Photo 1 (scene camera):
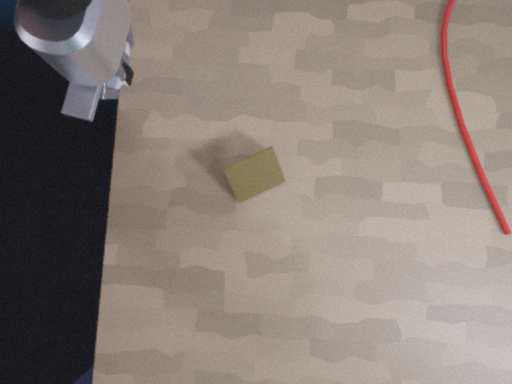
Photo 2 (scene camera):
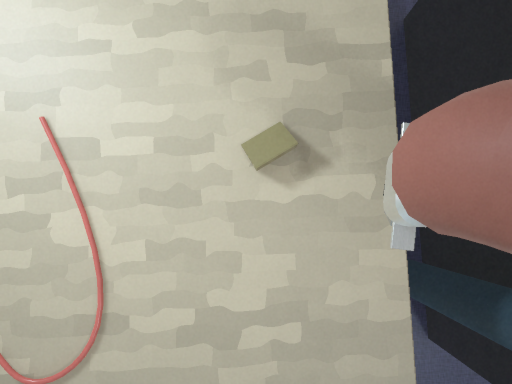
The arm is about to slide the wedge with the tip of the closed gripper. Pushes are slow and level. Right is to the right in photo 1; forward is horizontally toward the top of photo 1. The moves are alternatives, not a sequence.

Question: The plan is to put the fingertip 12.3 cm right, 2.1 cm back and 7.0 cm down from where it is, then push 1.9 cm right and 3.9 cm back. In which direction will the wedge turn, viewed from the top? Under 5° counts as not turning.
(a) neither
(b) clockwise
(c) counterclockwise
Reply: b

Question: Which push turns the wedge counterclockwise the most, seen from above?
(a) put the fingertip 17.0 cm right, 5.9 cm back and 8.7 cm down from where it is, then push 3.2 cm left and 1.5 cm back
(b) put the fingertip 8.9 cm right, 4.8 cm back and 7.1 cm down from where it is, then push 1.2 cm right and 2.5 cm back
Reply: (b)

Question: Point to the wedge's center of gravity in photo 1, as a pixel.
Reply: (253, 171)

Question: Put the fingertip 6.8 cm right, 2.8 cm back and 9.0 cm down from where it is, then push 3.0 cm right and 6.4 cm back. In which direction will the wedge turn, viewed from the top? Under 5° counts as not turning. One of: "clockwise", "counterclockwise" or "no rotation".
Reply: counterclockwise

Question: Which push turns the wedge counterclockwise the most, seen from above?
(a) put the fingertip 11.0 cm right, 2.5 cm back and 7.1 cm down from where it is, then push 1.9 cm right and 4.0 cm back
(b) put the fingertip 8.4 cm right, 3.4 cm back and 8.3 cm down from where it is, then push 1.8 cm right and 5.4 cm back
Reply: (b)
